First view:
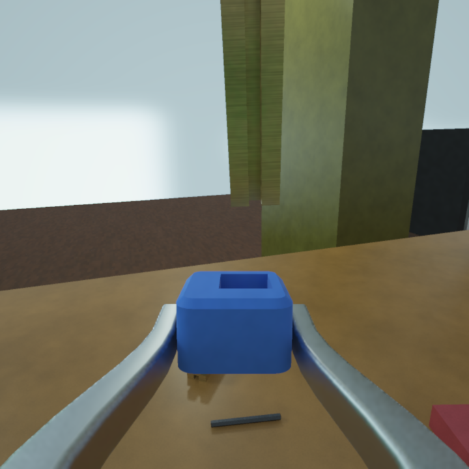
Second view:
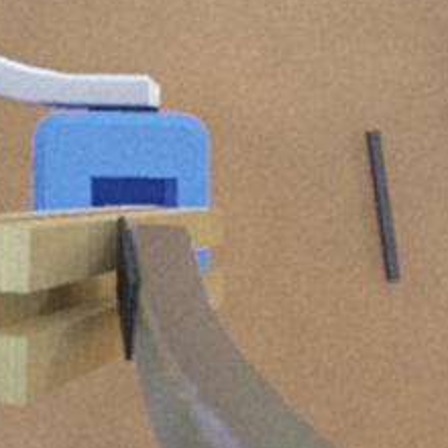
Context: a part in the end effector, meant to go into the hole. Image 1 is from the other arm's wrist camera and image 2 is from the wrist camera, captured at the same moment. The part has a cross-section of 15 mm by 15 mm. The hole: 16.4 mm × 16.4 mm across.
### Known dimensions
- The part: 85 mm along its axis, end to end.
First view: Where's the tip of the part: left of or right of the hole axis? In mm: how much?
right, 3 mm
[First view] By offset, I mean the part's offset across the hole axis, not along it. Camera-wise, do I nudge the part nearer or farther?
nearer
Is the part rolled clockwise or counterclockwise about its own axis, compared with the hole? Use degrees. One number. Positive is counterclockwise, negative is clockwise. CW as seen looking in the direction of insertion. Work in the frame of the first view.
0
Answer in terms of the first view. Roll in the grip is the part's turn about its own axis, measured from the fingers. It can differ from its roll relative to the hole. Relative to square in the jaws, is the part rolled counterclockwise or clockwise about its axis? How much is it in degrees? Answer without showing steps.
0°
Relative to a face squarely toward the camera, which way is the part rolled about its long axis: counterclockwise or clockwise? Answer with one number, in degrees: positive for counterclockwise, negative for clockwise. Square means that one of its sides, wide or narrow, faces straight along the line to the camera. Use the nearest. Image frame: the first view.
+3
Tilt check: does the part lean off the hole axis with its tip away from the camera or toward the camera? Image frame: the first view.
away
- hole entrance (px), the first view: x=244, y=280
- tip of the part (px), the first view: x=253, y=196
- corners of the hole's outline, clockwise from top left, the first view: x=220, y=274, x=267, y=274, x=272, y=288, x=218, y=288
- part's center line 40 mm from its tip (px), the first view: x=251, y=59
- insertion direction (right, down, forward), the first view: [0.00, 0.99, 0.15]
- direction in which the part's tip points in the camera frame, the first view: [0.04, 0.86, 0.51]
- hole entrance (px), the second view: x=134, y=220
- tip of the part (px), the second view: x=177, y=253
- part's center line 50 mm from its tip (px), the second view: x=76, y=278
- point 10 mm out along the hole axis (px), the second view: x=139, y=225
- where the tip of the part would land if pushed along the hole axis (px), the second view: x=157, y=236
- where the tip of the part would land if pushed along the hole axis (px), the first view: x=253, y=277
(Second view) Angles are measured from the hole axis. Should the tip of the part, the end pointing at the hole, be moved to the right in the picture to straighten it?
No
